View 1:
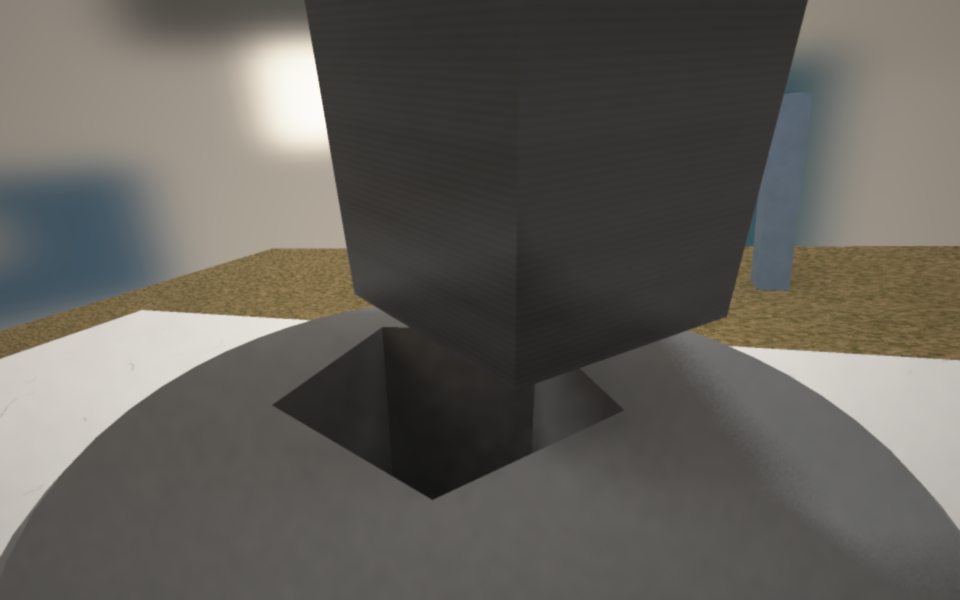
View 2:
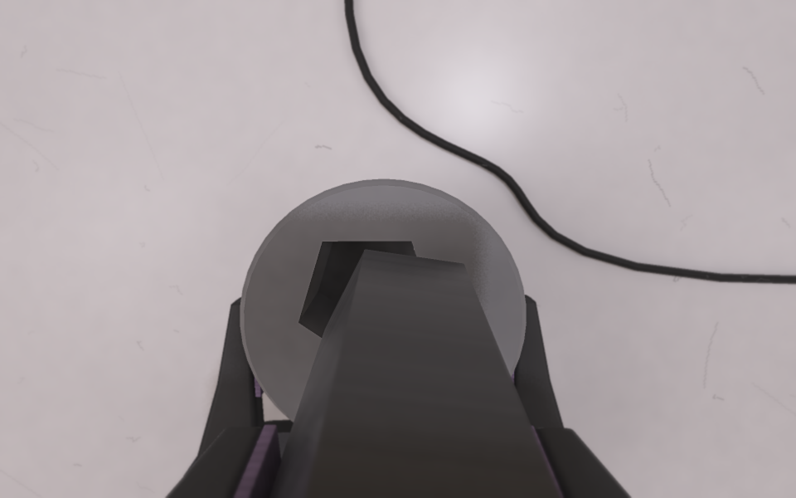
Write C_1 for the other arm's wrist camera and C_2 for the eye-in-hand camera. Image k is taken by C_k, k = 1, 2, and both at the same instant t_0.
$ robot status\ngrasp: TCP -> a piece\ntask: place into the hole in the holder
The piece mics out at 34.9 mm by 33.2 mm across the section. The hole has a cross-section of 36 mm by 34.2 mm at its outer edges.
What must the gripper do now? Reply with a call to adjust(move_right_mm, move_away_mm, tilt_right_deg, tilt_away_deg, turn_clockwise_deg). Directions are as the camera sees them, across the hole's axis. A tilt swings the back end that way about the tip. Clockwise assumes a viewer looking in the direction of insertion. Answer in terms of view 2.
adjust(-8.8, 0.1, 1, -10, -9)
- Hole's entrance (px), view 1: (451, 379)
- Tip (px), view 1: (533, 278)
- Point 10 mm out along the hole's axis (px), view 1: (449, 296)
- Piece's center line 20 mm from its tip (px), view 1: (540, 65)
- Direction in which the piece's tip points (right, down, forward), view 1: [0.03, 0.88, 0.48]
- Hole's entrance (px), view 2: (367, 300)
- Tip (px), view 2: (404, 316)
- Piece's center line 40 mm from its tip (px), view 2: (407, 465)
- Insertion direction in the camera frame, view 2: [-0.02, -0.17, 0.98]
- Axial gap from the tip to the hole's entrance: 0.0122 m
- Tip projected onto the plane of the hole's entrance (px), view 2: (402, 300)
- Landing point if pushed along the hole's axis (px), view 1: (529, 381)
